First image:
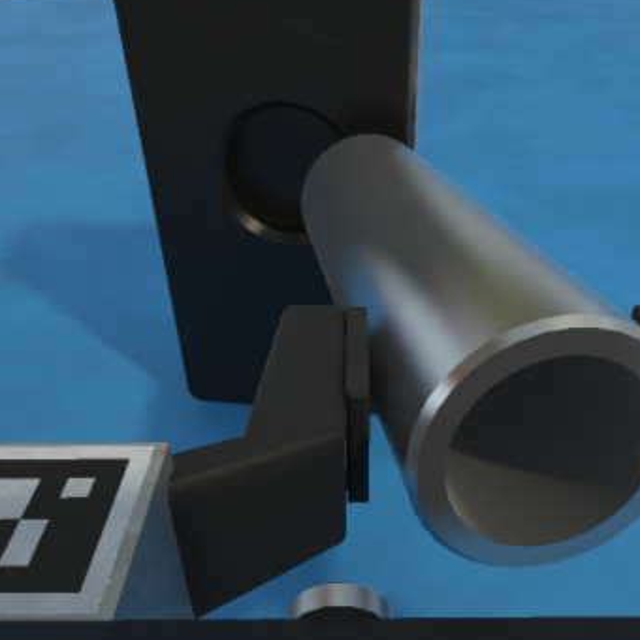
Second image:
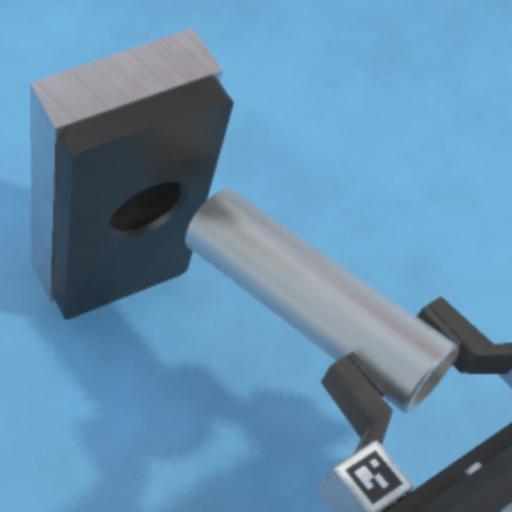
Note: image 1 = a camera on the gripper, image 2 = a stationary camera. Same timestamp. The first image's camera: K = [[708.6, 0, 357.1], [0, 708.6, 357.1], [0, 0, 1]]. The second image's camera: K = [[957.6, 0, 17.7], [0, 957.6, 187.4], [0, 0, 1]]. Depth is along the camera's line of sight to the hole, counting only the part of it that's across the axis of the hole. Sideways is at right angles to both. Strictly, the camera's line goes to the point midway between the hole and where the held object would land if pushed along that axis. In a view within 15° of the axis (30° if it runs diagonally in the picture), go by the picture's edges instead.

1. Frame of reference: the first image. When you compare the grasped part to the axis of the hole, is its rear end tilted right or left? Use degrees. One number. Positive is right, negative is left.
12

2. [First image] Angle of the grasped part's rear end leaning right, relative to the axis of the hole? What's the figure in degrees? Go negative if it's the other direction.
12

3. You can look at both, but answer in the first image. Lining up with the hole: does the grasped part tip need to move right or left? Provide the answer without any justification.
left

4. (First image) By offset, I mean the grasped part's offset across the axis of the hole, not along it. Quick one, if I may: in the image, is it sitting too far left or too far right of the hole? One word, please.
right

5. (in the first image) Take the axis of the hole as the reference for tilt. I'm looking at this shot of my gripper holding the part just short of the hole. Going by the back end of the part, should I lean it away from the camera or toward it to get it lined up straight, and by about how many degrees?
Away from the camera, 16°

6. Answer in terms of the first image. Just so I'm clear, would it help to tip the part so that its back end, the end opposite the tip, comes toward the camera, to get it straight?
No

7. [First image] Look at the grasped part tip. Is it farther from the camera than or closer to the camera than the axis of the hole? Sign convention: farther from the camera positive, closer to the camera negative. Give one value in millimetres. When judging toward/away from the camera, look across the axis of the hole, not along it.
-8.4

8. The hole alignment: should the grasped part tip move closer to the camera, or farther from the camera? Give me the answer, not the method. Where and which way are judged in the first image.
farther
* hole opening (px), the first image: (286, 177)
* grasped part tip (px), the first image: (367, 202)
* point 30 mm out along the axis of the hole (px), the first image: (254, 235)
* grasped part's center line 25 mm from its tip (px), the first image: (392, 236)
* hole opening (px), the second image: (148, 210)
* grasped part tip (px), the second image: (211, 218)
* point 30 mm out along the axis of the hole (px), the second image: (185, 274)
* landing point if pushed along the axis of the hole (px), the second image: (194, 192)
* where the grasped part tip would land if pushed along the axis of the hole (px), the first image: (373, 178)
